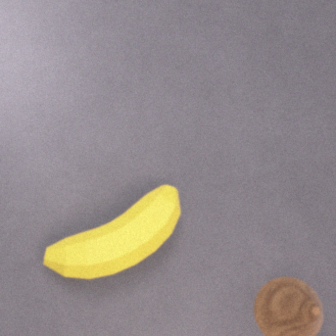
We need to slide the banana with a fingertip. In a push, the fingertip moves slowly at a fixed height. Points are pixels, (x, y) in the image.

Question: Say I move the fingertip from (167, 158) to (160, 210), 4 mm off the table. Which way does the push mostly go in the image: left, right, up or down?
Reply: down

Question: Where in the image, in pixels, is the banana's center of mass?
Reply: (120, 238)

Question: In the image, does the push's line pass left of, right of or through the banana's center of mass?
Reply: Right of it

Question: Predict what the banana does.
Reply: It slides, and turns clockwise by about 15° (seen from above).
